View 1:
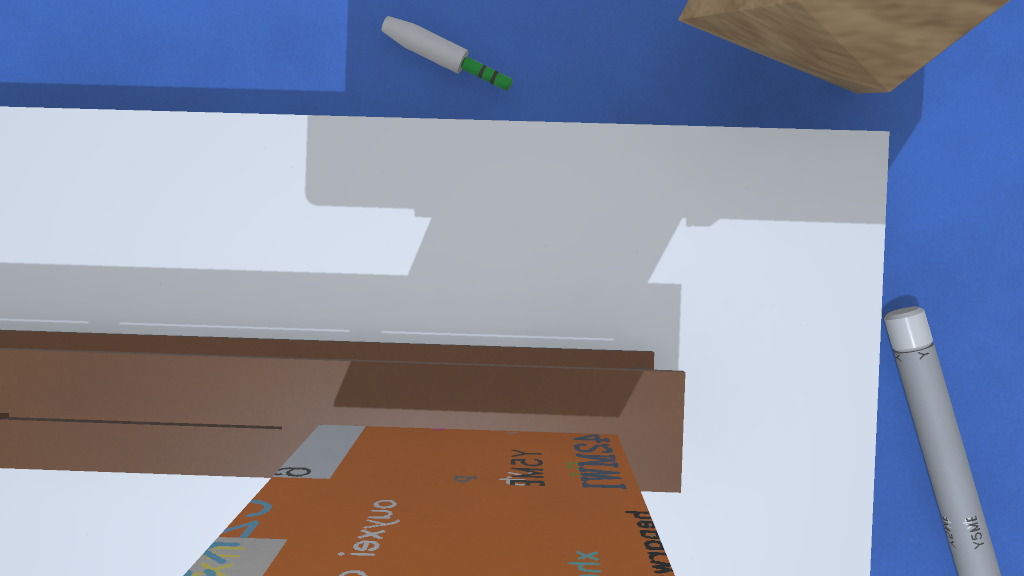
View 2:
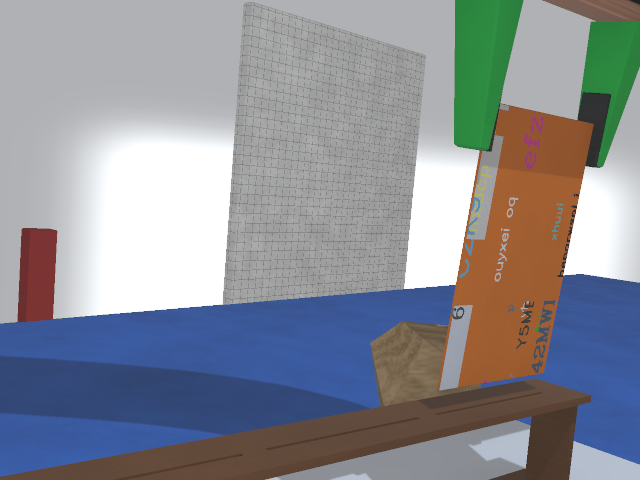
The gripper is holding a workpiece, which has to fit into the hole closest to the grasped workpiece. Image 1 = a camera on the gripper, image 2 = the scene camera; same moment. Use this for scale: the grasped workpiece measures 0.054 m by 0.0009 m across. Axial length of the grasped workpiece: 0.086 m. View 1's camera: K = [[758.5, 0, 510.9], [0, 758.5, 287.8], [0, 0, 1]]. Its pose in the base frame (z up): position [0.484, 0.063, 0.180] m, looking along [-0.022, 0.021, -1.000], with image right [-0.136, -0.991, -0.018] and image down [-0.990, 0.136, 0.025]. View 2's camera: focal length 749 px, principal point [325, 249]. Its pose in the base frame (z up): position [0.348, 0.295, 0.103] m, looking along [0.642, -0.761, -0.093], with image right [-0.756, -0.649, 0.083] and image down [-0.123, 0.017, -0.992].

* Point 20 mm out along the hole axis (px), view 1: [451, 458]
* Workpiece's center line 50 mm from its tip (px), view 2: [523, 229]
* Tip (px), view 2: [494, 381]
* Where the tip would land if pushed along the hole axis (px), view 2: [491, 400]
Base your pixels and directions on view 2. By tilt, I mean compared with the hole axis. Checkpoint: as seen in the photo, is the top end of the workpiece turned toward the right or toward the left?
right
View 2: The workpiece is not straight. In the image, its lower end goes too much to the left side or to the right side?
left
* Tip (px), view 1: [468, 431]
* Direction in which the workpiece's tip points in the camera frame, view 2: [-0.15, 0.98, 0.16]
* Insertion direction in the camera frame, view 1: [0.02, -0.02, 1.00]
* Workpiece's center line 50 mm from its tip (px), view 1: [437, 562]
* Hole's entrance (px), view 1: [461, 432]
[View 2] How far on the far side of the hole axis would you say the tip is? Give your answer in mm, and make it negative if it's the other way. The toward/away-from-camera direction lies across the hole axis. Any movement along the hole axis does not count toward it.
2.2
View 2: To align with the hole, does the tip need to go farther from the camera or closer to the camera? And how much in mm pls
Closer, 2.2 mm
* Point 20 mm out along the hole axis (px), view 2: [499, 341]
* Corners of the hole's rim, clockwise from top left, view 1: [324, 424], [599, 433], [599, 440], [324, 430]
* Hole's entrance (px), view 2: [492, 402]
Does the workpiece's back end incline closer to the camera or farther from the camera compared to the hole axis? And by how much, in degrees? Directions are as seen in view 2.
Closer, 3°
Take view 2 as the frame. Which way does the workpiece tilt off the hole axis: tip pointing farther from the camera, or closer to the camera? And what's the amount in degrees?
Farther, 3°
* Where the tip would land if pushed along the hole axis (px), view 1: [470, 424]
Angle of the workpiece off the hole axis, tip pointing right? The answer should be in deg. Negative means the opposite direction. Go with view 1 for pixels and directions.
0
